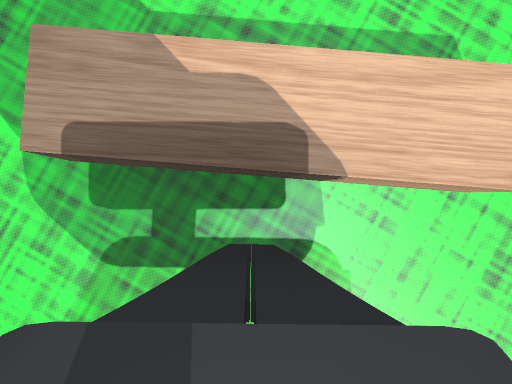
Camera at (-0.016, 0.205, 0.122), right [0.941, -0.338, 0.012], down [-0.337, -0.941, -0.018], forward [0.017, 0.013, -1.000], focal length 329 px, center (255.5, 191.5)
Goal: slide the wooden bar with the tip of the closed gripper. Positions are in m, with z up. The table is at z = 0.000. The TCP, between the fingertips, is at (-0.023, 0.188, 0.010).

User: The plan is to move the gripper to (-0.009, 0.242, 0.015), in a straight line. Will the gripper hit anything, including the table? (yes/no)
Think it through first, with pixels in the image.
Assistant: Path of the gripper's tip: (251, 253) to (236, 85)
Height above the table: 0.010 m to 0.015 m
After 0.024 m, a finger hits the wooden bar at (267, 173).
Answer: yes
